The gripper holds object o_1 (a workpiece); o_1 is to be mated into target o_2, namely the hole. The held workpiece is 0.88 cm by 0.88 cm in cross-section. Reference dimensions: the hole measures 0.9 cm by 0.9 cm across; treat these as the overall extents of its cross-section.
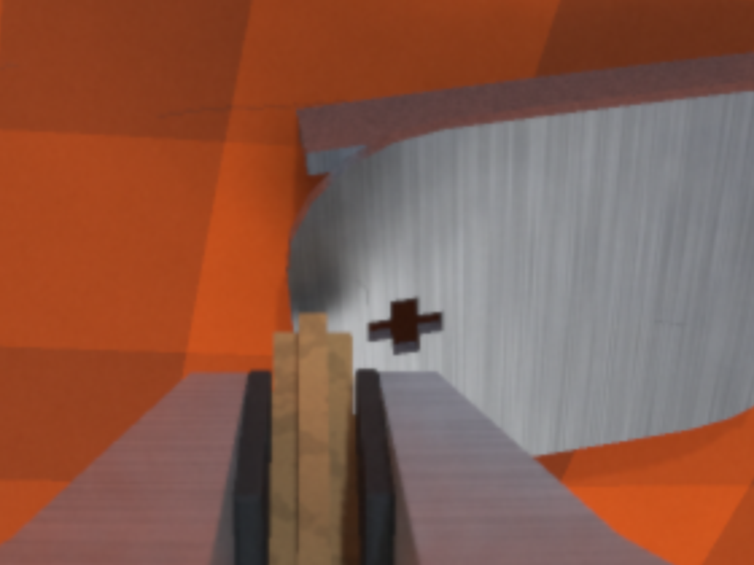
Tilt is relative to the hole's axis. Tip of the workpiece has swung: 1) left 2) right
2
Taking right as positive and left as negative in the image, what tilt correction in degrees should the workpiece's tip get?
-8°
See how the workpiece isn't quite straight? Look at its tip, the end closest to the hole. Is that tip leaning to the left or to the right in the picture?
Right
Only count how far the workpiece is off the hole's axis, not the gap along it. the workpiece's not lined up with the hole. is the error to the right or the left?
to the left
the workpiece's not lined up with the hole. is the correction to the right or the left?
to the right
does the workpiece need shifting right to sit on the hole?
yes
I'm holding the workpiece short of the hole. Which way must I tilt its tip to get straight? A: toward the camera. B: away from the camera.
A
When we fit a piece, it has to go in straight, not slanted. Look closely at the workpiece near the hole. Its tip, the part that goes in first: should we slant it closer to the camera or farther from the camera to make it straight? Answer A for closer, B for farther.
A
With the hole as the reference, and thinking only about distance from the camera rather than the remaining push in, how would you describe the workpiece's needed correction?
Further from the camera
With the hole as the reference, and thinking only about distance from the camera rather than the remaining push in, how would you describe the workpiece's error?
Closer to the camera than the target
